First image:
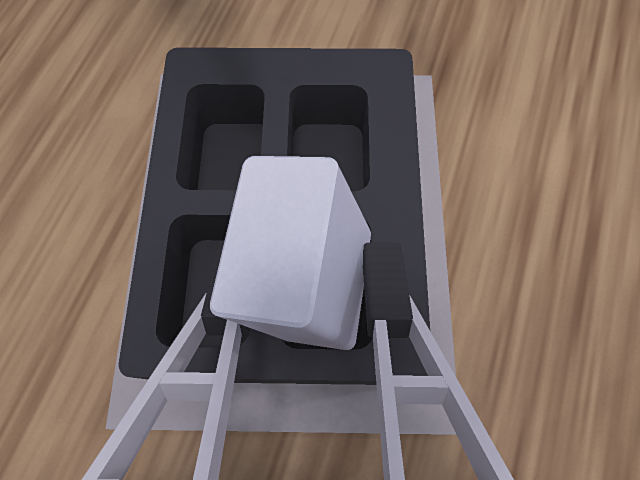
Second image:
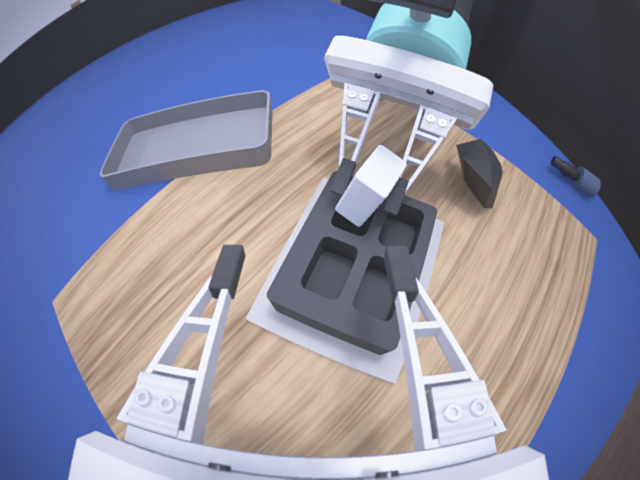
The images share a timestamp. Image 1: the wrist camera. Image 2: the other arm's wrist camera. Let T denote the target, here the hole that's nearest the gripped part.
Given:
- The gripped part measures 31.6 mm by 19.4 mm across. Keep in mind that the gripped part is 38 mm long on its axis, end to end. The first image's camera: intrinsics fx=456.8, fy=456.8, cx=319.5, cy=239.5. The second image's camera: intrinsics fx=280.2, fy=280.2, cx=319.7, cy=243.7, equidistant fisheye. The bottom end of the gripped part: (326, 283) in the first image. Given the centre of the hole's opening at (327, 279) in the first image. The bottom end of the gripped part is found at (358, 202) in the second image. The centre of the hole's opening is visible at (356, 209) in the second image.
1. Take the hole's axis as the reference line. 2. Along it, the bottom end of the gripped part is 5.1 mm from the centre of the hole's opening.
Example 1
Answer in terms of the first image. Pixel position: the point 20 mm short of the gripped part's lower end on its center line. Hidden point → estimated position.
(303, 261)
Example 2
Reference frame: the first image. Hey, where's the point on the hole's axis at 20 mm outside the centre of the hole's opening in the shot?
(327, 257)
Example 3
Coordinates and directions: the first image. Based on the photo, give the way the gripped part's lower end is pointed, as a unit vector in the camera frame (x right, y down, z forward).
[0.27, 0.32, 0.91]
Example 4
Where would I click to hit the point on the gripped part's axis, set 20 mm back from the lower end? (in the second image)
(370, 186)
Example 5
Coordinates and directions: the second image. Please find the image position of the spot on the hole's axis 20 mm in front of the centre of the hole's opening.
(360, 190)
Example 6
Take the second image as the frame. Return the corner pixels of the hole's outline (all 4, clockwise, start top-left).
(349, 183), (382, 195), (364, 238), (328, 224)
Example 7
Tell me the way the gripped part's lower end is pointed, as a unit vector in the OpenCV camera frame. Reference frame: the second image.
[-0.23, 0.34, 0.91]
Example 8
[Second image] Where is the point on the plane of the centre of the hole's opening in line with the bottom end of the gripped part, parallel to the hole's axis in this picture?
(357, 206)
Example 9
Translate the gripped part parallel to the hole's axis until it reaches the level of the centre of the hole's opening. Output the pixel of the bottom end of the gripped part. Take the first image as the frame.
(326, 287)
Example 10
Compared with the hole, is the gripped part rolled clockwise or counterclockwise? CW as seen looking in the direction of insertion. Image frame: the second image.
clockwise
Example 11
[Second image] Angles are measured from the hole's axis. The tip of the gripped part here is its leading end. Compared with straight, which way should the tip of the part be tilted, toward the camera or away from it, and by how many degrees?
Toward the camera, 3°
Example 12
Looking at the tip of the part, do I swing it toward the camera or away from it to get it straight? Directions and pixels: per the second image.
Toward
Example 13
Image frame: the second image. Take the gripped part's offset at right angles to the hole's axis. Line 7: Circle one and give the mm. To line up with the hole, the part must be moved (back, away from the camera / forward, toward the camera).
Forward, toward the camera, 2.3 mm
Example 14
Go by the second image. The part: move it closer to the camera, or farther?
Closer
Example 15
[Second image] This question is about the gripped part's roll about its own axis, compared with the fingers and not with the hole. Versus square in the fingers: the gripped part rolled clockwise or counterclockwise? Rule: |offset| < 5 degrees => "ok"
clockwise
